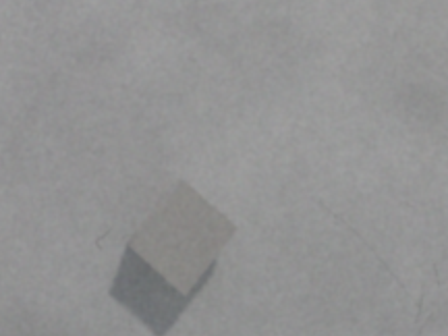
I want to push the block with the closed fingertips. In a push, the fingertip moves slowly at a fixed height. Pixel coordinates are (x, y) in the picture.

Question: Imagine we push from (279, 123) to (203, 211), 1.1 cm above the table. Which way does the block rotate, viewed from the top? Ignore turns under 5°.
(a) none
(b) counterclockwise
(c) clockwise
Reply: a
